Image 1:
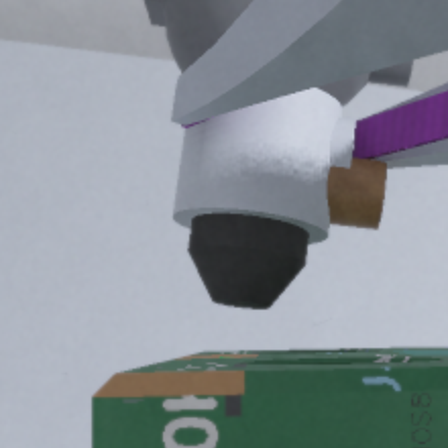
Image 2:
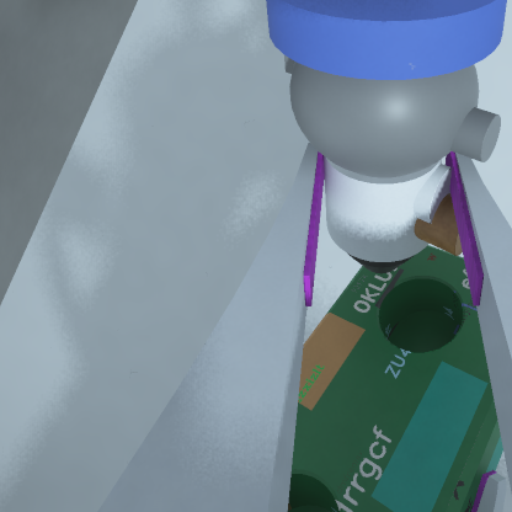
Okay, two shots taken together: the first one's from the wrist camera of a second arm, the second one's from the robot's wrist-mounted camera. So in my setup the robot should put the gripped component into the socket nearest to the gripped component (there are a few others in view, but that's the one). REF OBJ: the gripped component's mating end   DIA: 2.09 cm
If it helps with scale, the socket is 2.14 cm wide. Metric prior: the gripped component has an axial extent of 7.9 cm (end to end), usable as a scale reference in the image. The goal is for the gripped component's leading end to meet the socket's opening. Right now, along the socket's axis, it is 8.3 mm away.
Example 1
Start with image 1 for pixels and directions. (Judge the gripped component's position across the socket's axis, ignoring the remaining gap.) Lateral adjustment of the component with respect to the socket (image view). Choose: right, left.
Right

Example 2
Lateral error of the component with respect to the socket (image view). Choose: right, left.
Left

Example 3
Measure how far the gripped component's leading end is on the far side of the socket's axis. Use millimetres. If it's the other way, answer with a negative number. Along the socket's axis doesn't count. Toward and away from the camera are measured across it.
4.6

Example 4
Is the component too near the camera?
No
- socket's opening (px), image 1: [319, 351]
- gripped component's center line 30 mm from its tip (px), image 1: [261, 140]
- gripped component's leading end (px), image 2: [380, 258]
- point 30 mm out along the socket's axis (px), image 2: [404, 225]
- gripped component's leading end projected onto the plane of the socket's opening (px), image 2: [385, 279]
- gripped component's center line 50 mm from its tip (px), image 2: [383, 96]
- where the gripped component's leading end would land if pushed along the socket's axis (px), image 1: [241, 352]
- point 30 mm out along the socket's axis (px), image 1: [315, 175]

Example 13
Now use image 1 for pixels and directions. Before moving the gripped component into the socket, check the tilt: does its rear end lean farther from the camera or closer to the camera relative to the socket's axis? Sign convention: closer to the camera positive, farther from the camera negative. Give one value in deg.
-5
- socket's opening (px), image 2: [420, 311]
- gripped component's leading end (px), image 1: [241, 304]

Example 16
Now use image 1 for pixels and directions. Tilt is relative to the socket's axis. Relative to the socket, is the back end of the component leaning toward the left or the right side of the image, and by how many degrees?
Toward the right side, 8 degrees

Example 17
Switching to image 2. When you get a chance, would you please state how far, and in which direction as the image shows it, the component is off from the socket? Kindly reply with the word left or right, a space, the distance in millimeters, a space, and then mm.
left 7.3 mm
